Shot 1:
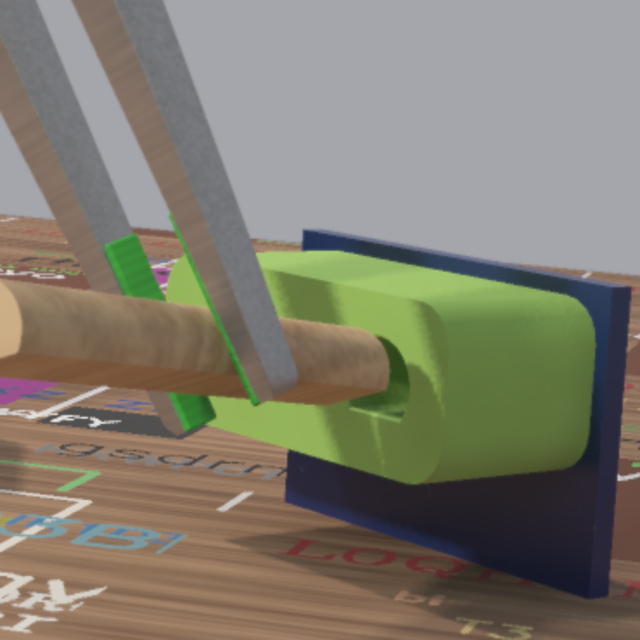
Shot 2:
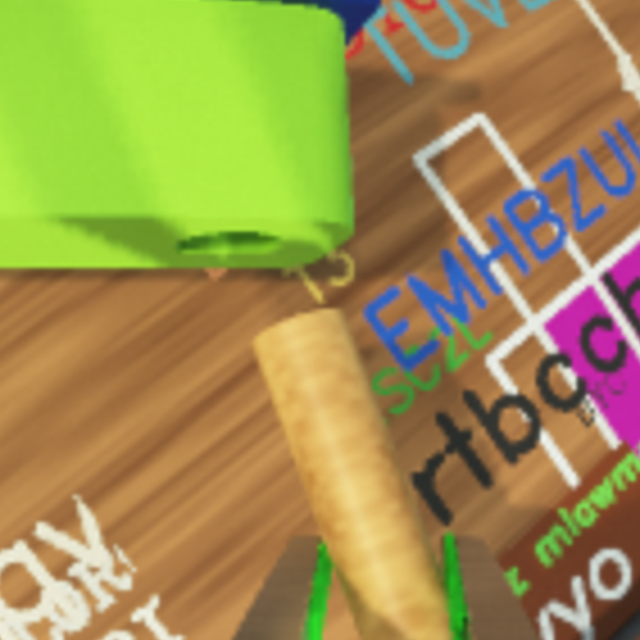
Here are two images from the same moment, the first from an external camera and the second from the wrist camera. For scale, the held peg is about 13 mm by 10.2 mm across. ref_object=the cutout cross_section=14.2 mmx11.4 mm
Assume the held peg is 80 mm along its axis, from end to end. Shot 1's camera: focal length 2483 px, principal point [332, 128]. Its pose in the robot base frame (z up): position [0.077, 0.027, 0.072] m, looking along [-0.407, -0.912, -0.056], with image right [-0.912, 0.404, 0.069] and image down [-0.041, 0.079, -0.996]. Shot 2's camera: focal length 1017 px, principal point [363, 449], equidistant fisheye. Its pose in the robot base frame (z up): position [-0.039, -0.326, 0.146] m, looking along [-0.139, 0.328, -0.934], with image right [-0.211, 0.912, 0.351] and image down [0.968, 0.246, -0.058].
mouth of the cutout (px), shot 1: [376, 384]
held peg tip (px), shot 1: [351, 372]
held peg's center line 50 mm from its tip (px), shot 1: [138, 349]
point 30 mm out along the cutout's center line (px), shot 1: [216, 395]
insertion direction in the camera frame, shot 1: [0.76, 0.02, 0.65]
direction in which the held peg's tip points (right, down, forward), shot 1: [0.55, 0.14, 0.83]
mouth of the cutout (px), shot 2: [229, 245]
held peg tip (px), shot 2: [297, 327]
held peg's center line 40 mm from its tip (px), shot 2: [403, 610]
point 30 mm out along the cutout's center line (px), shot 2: [238, 465]
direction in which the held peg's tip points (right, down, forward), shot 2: [-0.35, -0.93, 0.09]
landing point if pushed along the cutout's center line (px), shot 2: [293, 240]
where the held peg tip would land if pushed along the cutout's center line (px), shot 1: [413, 369]

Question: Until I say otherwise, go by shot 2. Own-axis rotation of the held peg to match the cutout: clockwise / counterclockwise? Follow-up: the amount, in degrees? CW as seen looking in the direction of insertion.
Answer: clockwise, 22 degrees

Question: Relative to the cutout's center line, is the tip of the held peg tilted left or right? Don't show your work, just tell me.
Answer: left

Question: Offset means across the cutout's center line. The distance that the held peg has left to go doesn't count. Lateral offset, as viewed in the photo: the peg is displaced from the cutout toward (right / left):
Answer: Right

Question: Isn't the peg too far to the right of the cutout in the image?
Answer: Yes

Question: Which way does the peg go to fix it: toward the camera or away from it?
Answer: Away from the camera, 1.4 mm.

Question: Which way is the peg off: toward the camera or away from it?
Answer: Toward the camera, 1.4 mm.

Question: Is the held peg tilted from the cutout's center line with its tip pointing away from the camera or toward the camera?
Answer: away

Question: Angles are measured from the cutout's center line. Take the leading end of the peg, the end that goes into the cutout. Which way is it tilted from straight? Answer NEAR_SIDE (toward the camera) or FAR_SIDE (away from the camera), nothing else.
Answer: FAR_SIDE

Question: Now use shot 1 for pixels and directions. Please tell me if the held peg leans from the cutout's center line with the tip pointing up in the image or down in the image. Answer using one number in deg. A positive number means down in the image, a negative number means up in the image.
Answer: 5
